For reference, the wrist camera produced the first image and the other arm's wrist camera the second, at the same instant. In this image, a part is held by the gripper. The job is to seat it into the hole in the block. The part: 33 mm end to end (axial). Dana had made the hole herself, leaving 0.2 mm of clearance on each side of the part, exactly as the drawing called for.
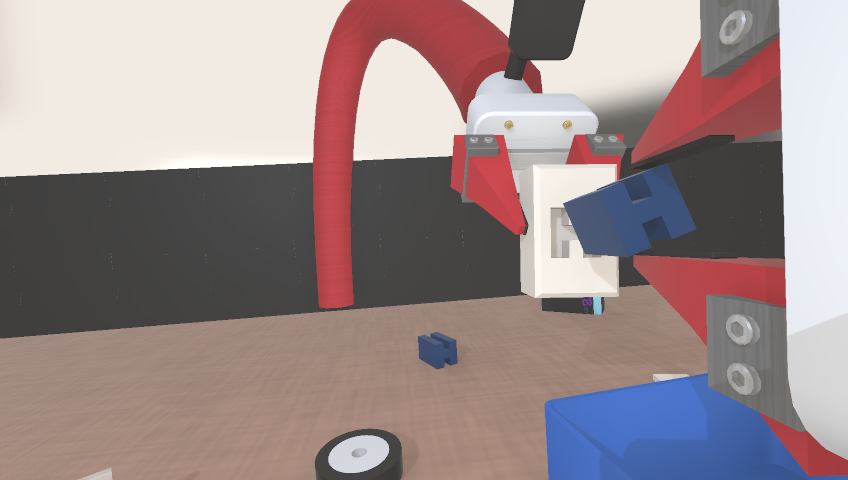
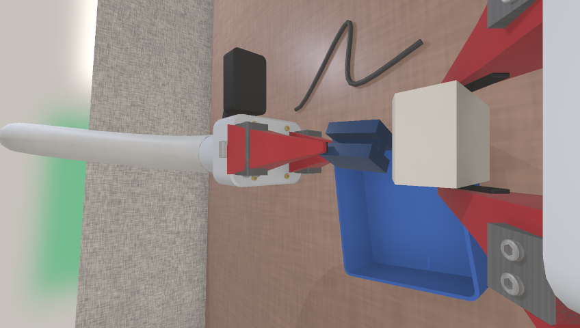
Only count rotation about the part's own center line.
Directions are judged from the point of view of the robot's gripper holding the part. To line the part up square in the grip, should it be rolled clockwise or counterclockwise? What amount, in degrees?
clockwise, 22°
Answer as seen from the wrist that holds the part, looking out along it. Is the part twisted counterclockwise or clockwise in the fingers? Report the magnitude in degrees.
counterclockwise, 22°
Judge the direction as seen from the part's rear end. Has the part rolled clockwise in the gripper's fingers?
no
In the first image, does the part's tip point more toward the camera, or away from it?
away
